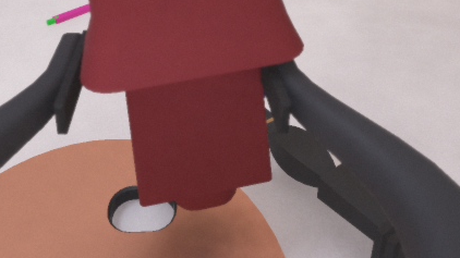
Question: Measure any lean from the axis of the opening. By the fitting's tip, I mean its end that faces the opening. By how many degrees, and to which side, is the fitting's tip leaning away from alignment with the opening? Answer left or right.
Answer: 4 degrees, right
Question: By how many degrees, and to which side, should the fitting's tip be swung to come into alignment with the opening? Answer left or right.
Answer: 4 degrees, left
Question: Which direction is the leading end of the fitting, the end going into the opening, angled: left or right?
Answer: right
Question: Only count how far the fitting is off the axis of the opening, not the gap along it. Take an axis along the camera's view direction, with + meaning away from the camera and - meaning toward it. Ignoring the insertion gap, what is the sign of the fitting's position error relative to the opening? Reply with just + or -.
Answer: -
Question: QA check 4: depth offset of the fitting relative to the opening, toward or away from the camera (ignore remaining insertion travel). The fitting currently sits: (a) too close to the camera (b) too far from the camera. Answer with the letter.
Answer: a
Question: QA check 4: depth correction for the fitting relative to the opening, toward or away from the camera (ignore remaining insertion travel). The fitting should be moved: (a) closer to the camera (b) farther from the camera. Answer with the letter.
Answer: b
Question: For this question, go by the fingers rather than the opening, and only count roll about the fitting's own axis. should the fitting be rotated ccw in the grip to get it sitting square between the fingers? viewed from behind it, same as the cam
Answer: no
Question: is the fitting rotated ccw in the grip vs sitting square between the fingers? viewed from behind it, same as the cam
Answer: yes
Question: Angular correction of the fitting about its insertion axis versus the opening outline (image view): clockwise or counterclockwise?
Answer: clockwise
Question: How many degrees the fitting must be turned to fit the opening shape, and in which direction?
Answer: 8° clockwise
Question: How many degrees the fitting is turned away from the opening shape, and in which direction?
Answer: 8° counterclockwise
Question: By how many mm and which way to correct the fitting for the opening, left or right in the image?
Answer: 19.2 mm left
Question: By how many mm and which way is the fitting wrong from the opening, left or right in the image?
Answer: 19.2 mm right
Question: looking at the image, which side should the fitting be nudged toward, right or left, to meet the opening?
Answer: left
